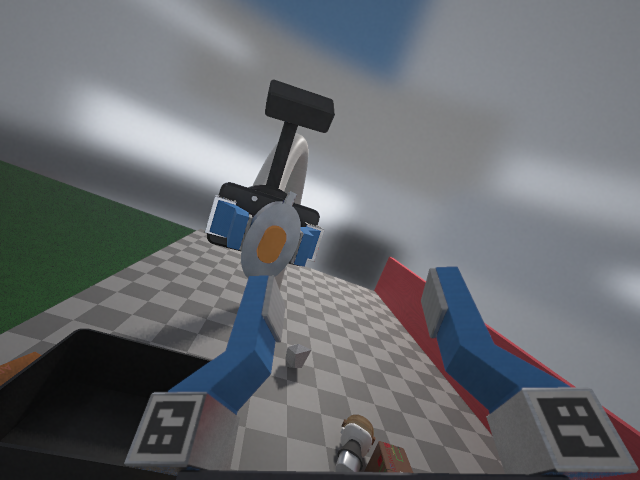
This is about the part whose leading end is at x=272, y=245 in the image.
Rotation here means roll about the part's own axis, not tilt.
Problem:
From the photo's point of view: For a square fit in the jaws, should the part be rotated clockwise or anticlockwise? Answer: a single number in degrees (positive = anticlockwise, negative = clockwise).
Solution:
8
